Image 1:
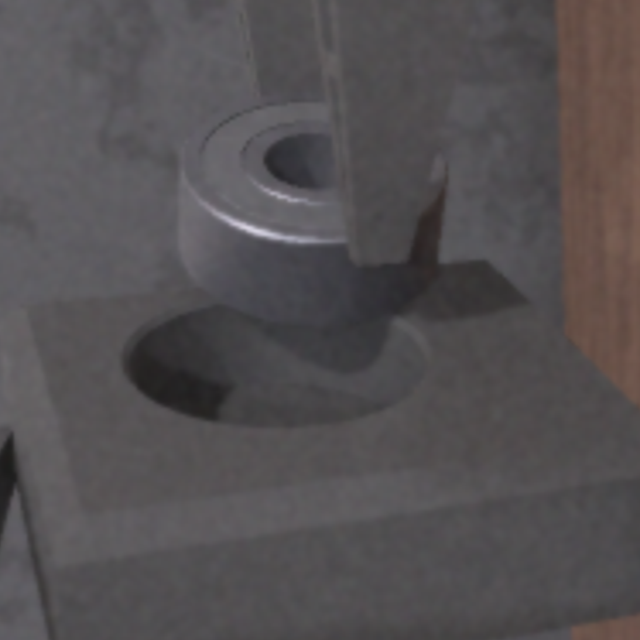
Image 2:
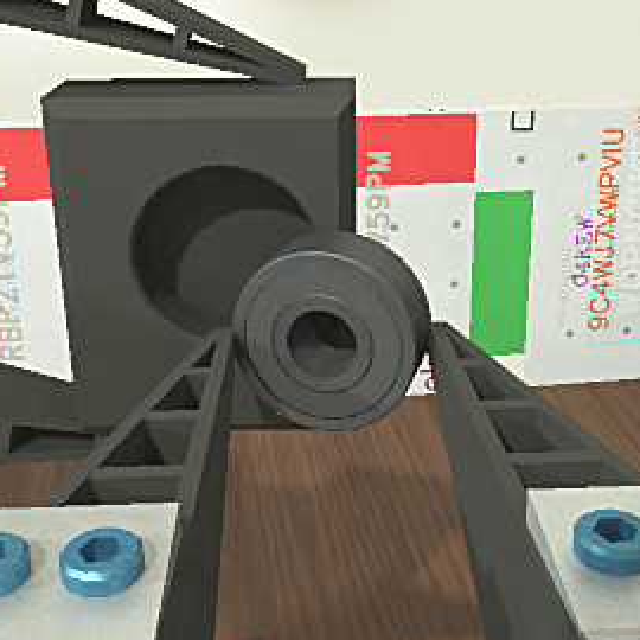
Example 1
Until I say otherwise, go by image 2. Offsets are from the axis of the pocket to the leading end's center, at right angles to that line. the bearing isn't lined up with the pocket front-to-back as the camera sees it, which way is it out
back, away from the camera
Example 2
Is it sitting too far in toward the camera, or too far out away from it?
Too far out away from it
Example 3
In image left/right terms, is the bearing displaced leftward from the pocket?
No
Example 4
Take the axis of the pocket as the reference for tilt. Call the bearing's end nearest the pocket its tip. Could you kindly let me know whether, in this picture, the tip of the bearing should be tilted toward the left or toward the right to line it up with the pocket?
The tip should be tilted toward the left.
